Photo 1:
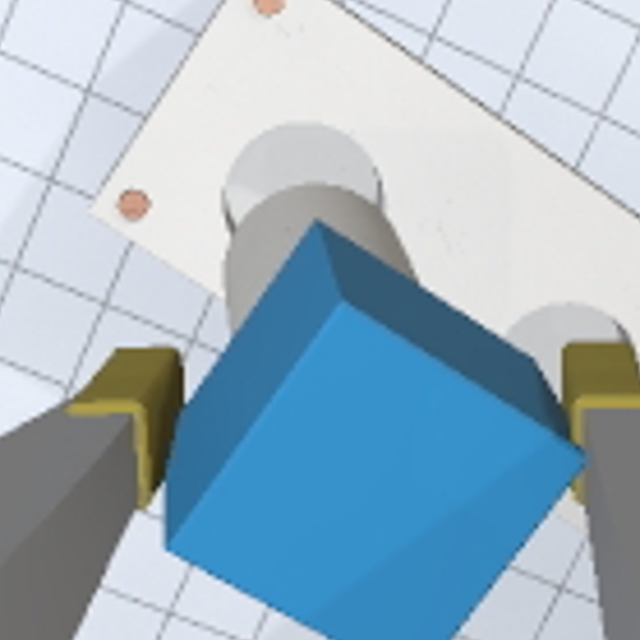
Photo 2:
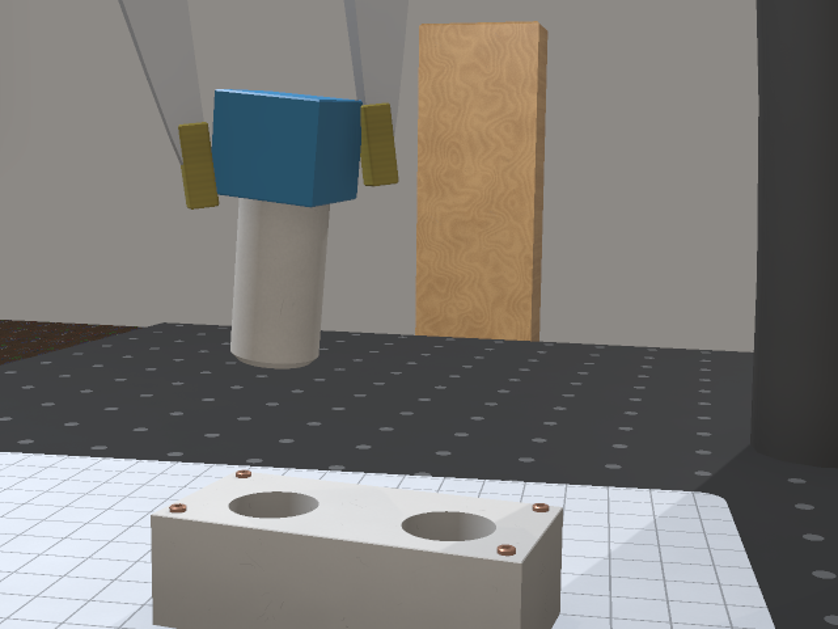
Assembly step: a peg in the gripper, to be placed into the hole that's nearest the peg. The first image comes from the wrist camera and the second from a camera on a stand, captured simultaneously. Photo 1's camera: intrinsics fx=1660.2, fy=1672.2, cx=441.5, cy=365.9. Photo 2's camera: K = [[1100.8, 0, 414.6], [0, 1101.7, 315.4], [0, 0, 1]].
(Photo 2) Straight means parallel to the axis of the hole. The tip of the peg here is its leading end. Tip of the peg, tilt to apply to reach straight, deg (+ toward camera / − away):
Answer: 6°
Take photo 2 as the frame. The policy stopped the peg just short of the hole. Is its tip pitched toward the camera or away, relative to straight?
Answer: Its tip is pitched away from the camera.
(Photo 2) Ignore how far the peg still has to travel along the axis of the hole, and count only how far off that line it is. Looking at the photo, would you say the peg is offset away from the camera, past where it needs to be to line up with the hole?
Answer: No
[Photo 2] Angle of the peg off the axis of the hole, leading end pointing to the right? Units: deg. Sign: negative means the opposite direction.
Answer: -4
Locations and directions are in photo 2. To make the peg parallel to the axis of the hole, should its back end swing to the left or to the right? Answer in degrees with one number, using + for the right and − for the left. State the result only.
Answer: -4
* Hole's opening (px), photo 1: [304, 202]
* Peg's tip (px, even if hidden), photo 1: [313, 268]
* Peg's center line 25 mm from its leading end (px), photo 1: [331, 330]
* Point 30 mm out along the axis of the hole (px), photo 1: [309, 238]
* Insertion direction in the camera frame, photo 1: [-0.11, -0.27, 0.96]
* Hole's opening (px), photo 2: [273, 504]
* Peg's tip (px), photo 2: [274, 358]
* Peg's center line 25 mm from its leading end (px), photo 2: [280, 272]
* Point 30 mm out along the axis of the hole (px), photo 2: [273, 403]
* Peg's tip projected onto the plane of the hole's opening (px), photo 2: [274, 505]
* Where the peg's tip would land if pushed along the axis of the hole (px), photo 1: [304, 212]
